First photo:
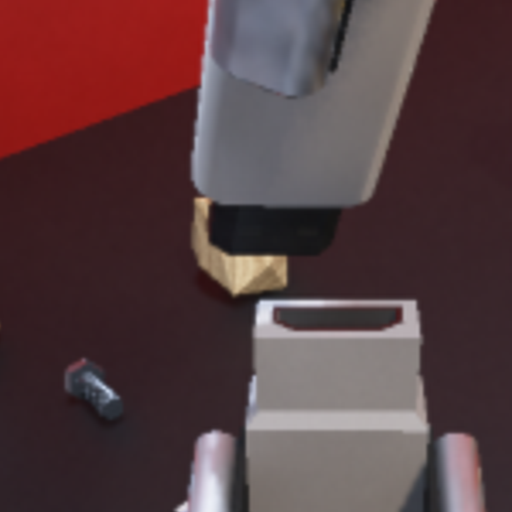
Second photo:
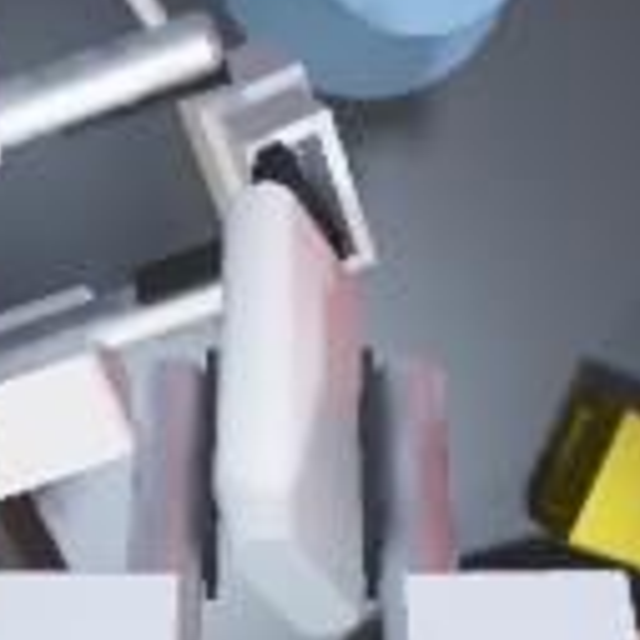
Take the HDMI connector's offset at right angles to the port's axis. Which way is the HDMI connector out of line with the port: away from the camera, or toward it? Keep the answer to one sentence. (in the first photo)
It is out of line toward the camera.

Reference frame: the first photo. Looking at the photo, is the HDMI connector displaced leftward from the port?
Yes

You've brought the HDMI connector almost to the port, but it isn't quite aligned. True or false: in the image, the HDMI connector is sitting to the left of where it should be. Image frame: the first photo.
True

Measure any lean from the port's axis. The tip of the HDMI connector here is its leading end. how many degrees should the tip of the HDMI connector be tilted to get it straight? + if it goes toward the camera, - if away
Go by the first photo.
+23.7°

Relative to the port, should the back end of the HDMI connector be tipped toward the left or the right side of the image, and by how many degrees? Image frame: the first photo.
Toward the left side, 11.0 degrees

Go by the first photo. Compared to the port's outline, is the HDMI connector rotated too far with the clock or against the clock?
against

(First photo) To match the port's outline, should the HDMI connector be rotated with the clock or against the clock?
with
